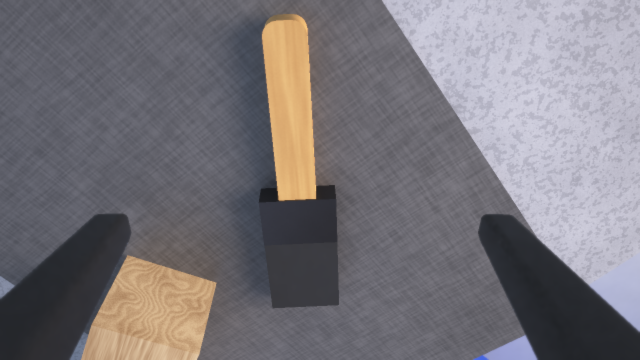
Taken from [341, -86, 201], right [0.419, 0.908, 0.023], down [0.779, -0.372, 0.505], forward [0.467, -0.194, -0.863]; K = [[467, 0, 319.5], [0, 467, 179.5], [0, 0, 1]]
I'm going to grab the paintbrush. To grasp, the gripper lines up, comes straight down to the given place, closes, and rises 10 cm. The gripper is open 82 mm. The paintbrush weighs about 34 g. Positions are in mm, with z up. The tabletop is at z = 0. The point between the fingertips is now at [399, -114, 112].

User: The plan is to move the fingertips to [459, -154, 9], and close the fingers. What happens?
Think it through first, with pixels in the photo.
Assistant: Open fingertips: [203, 221] and [367, 221]
Their height above the table: 9 mm
Way in: clear.
The fingers overlap it by 4 mm from their tips.
Width at the pads: 36 mm
Once gripped, the pads press on it head-on.
Weight: about 34 g
Center of mass: [298, 200], 10 mm horizontally from the middle of where it's gripped
The pads can hold that.
Answer: It's held firmly, and lifts cleanly.

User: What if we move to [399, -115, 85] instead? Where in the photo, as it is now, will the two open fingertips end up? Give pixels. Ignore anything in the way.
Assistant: [156, 171] and [445, 172]

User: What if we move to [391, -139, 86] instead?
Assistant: [70, 180] and [360, 181]
